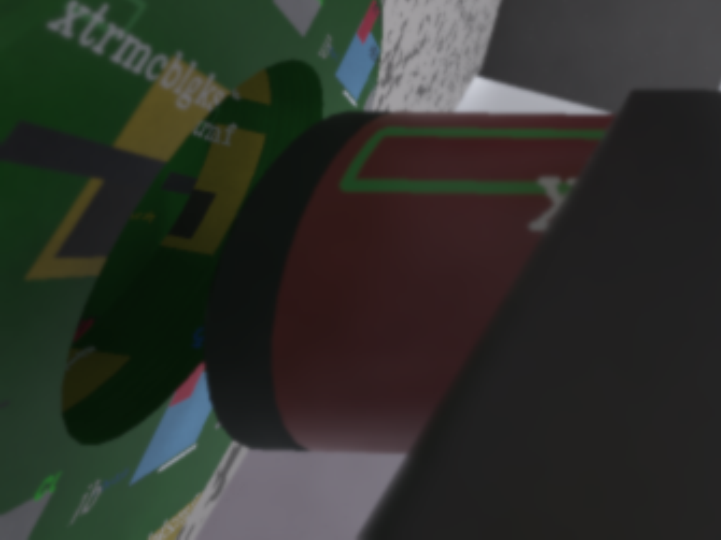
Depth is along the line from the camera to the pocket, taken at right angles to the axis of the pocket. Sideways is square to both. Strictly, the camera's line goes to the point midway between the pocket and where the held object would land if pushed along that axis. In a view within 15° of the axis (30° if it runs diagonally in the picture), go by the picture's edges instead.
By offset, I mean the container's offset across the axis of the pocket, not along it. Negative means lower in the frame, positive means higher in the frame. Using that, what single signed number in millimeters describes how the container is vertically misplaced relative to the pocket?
-2 mm
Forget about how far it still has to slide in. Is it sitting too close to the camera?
Yes
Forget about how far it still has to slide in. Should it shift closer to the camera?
No
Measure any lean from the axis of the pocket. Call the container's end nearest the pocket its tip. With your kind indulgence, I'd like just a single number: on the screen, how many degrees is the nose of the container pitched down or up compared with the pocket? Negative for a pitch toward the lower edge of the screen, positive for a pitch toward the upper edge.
-9°
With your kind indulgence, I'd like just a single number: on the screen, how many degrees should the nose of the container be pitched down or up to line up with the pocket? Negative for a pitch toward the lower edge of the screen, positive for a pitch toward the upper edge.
+9°
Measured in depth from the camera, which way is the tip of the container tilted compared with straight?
Away from the camera
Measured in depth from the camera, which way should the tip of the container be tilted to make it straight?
Toward the camera
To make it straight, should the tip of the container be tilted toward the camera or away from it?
The tip should be tilted 19° toward the camera.
